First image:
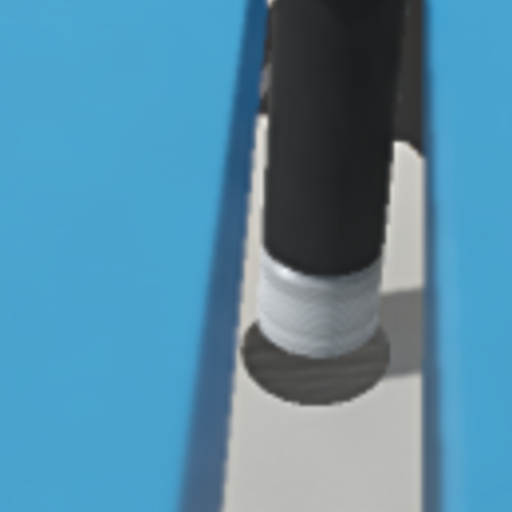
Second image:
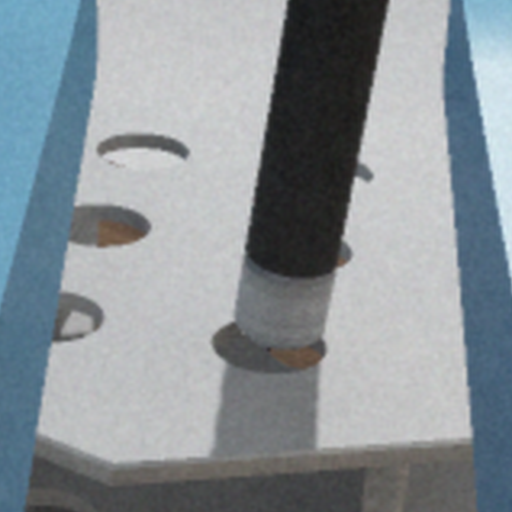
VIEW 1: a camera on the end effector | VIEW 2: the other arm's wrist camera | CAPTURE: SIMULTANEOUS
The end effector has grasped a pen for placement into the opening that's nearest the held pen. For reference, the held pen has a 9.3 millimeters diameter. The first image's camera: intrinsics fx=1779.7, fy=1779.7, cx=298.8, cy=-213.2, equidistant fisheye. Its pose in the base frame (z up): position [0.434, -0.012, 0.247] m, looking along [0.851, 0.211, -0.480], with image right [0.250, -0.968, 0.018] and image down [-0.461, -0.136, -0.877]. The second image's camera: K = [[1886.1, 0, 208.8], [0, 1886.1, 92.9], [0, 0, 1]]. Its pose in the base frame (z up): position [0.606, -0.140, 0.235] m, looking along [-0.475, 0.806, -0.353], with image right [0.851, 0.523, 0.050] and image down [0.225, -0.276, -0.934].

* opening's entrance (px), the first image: (315, 350)
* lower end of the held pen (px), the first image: (316, 327)
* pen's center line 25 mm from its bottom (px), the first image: (336, 54)
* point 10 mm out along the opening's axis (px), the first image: (318, 259)
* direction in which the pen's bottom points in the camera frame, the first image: [-0.05, 0.92, 0.38]
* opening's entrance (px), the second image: (269, 344)
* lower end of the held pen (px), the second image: (277, 329)
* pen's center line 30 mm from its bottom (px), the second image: (328, 55)
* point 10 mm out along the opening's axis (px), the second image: (275, 254)
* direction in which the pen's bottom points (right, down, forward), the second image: [-0.14, 0.90, 0.41]
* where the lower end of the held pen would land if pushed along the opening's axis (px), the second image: (276, 346)
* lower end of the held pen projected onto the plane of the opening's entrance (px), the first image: (316, 343)
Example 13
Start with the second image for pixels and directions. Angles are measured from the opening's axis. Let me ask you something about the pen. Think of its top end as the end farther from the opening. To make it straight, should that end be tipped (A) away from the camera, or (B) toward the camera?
A
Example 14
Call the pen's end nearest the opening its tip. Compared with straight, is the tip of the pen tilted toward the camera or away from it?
The tip is tilted 3° away from the camera.
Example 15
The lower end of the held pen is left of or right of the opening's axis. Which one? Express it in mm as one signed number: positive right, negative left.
0.7
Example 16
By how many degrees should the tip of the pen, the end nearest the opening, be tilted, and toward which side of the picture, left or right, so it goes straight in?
6° to the right
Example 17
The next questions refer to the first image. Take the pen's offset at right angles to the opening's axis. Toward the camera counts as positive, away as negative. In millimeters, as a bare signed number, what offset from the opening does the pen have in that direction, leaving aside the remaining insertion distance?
-0.8
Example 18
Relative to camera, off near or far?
Far
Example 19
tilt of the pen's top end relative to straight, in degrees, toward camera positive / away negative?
-6°
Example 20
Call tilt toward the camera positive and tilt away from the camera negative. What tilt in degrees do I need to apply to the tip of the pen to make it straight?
-6°
